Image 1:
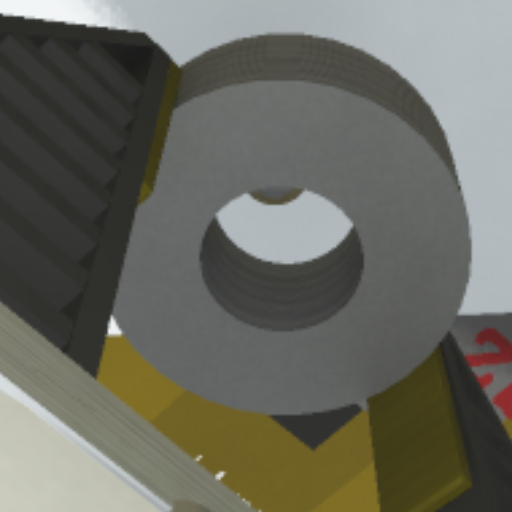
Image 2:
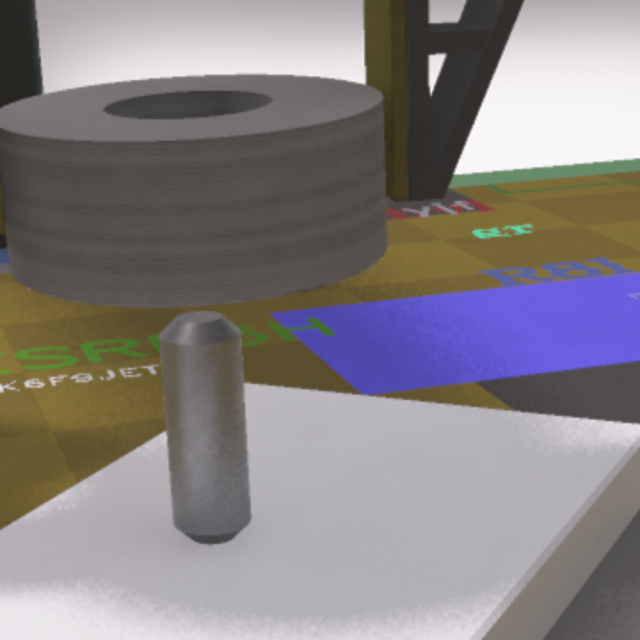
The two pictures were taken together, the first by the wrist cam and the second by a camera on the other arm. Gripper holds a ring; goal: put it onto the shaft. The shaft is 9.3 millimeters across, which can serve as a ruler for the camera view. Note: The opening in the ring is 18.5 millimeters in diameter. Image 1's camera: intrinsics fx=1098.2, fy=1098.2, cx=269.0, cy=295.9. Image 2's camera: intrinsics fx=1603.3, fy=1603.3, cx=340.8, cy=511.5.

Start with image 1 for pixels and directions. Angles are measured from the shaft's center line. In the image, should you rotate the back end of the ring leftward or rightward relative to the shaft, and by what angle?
Rightward, 2.0°
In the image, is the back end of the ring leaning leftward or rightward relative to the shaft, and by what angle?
Leftward, 2.0°
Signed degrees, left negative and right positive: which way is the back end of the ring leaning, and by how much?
-2.0°
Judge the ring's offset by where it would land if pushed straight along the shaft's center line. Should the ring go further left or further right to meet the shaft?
left
